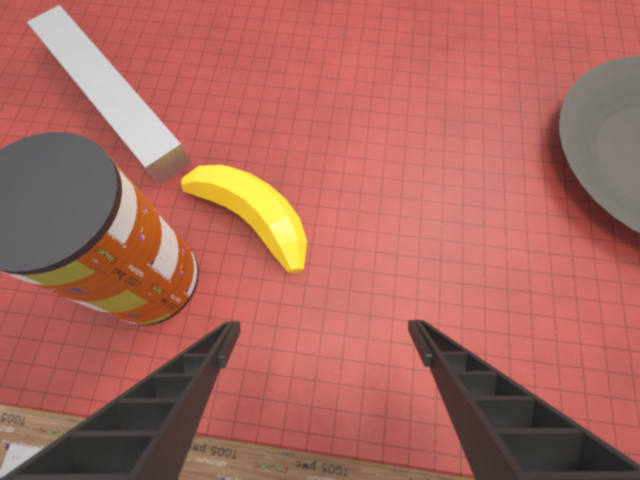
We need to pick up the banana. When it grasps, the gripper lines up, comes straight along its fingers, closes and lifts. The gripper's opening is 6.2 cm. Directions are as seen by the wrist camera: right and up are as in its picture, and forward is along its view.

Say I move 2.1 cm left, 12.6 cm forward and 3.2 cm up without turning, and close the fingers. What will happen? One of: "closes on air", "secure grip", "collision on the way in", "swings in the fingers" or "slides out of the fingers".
slides out of the fingers

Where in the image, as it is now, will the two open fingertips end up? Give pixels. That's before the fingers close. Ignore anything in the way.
(245, 239) and (336, 238)
